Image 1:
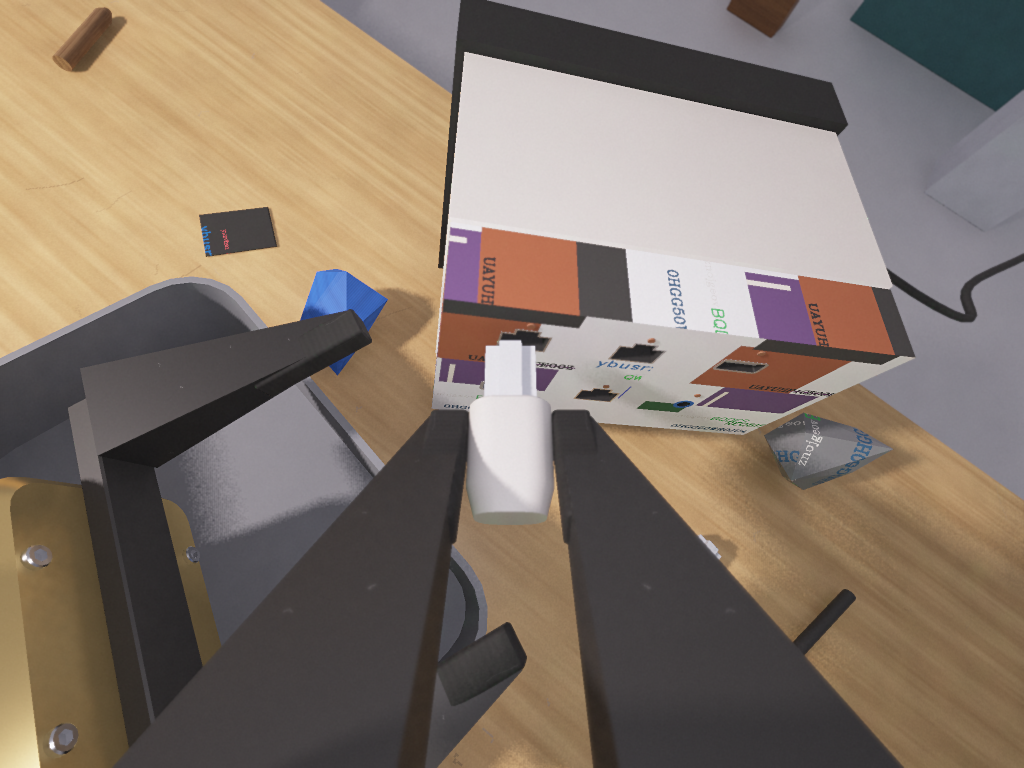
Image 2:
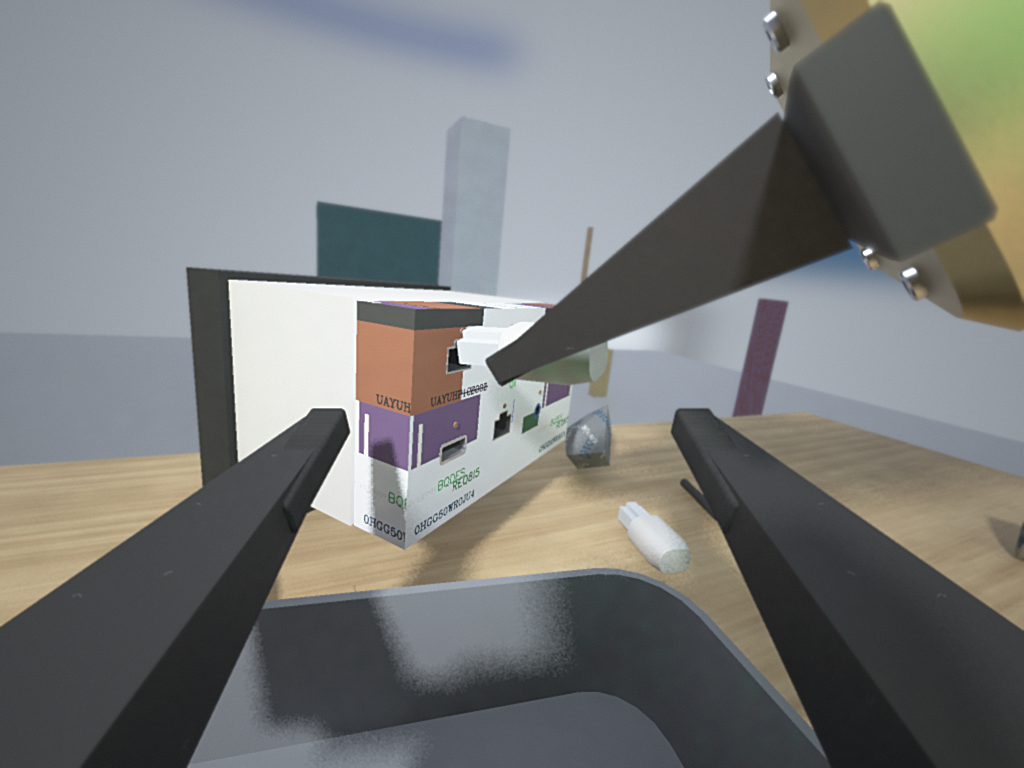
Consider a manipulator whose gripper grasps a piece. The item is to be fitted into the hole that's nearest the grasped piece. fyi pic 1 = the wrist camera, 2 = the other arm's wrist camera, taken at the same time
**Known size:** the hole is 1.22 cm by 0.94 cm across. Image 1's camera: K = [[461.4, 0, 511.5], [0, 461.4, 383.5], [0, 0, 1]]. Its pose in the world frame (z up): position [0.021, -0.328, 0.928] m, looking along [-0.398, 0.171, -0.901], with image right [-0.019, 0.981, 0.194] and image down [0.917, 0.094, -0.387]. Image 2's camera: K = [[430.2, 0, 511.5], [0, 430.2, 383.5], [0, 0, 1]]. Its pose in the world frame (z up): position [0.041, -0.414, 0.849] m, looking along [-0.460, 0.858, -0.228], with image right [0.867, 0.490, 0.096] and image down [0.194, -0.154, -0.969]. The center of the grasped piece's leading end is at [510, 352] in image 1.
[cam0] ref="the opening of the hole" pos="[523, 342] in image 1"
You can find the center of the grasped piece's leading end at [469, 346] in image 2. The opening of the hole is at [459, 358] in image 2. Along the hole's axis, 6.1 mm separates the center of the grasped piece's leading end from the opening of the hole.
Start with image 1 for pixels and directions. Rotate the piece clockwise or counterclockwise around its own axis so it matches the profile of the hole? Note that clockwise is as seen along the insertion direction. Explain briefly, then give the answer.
Across its leading end, its midline runs from [486, 352] to [534, 352]
Matched to the hole, that would run from [486, 350] to [533, 355]
So it's rolled about 11° counterclockwise
Answer: Clockwise
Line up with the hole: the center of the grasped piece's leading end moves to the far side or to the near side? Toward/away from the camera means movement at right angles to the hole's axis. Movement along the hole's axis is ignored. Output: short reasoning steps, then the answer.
Image 1: leading end at [510, 352], hole at [523, 342]
Image 2: leading end at [469, 346], hole at [459, 358]
Let g be the gap along the axis, d the offset away from image 1's camera, and s the offset to the right in image 1
s ≈ -3.2 mm
In image 1 it looks 2.6 mm out along the axis: 0.88 g + 0.48 d + 0.01 s = 2.6
In image 2 it looks -4.0 mm across the axis (down is positive): 0.91 d - 0.41 s = -4.0
Solving: g = 6.2 mm, d = -5.8 mm
Answer: Far side
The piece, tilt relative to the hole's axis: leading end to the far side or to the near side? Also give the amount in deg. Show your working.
Leading end at [510, 352]
30 mm back along its center line: [510, 472]
If it were straight, that would be at [507, 475]
The difference has a component of 3.0 px to the near side
At about 1.03 px/mm, that's 3.0 / 1.03 = 2.9 mm
Its rear end leans asin(2.9 / 30) = 6° that way, so its leading end points to the far side
Answer: 6 degrees to the far side
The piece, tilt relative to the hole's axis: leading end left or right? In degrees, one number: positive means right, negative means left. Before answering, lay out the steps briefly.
Leading end at [510, 352]
30 mm back along its center line: [510, 472]
If it were straight, that would be at [507, 475]
The difference has a component of 2.7 px right
At about 4.66 px/mm, that's 2.7 / 4.66 = 0.6 mm
Its rear end leans asin(0.6 / 30) = 1° that way, so its leading end points left
Answer: -1
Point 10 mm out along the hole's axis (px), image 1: [523, 377]
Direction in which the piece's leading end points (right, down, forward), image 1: [0.00, -0.87, 0.49]
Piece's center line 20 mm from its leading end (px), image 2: [529, 351]
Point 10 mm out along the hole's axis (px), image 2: [486, 364]
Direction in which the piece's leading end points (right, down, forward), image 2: [-0.87, -0.10, 0.48]
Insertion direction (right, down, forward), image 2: [-0.87, -0.19, 0.46]
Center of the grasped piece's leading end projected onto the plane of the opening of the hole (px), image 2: [452, 343]
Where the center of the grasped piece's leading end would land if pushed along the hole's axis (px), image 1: [511, 330]
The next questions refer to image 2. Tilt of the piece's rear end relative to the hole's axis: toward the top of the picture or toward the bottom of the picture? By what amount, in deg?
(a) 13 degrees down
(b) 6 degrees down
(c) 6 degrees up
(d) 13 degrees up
c
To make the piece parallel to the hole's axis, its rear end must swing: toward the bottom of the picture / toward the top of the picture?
Down
